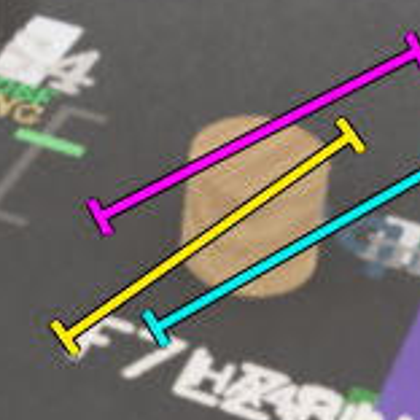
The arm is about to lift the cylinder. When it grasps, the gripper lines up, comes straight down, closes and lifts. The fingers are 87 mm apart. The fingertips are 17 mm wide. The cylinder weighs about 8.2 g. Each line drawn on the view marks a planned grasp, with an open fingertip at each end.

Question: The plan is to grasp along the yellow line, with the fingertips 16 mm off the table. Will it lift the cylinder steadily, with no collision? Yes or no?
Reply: Yes
